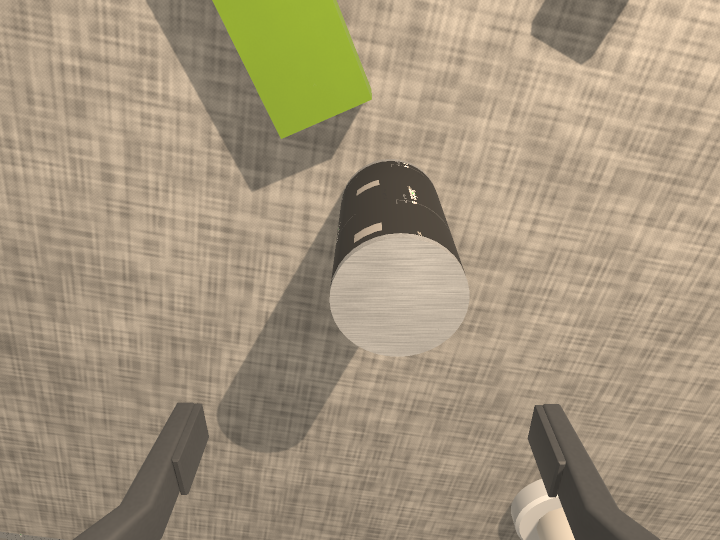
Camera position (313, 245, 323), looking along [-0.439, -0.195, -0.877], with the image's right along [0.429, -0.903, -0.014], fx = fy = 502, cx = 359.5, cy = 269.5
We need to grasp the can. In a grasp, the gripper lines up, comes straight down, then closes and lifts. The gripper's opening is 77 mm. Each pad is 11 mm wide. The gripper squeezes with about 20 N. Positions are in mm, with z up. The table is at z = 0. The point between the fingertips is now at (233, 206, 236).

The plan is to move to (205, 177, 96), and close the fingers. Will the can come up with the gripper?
Yes

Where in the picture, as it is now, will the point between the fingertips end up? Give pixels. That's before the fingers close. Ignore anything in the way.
(393, 273)

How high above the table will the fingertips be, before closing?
96 mm

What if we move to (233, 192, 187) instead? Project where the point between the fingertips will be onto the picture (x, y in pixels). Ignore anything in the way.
(405, 323)

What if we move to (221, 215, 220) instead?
(319, 395)

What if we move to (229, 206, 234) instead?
(360, 425)
